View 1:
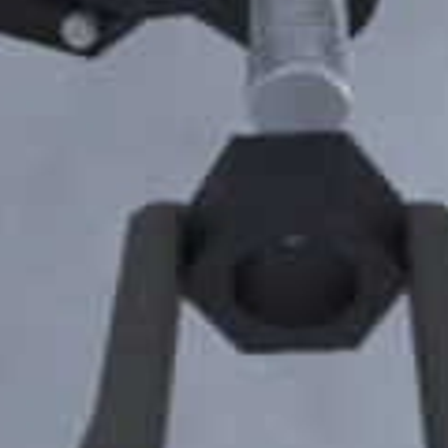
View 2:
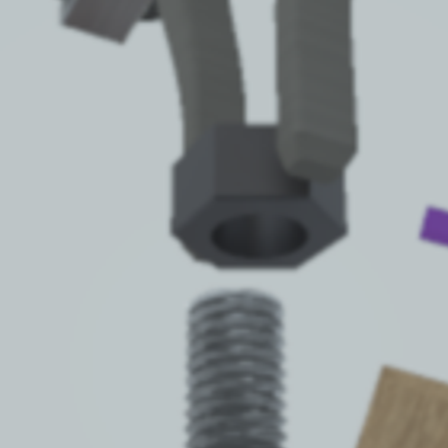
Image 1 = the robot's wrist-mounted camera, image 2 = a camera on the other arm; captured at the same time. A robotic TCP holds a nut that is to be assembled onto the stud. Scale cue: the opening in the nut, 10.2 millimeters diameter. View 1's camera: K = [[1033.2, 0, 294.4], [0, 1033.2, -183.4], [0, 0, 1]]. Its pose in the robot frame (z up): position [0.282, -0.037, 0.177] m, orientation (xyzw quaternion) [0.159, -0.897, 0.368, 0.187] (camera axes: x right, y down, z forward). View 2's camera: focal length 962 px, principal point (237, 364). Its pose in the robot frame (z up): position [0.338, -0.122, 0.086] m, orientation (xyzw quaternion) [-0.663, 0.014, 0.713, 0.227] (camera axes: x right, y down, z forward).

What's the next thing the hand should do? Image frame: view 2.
Move the nut 3 mm left and 1 mm closer to the camera. Then guide it straight on.
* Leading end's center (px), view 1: (294, 200)
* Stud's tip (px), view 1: (299, 108)
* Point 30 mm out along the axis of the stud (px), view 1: (300, 435)
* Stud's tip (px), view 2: (235, 306)
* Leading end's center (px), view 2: (259, 237)
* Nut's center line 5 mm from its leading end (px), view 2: (258, 194)
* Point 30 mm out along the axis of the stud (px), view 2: (234, 56)
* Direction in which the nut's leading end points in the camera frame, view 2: [0.01, 0.94, -0.34]
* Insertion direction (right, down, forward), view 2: [0.00, 0.94, -0.34]
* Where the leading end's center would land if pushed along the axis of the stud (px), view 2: (260, 309)
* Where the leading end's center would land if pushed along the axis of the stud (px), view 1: (294, 130)
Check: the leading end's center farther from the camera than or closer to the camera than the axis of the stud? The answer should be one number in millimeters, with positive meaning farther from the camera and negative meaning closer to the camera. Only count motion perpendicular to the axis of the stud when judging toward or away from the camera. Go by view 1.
3
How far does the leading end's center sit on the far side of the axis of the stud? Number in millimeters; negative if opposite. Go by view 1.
3
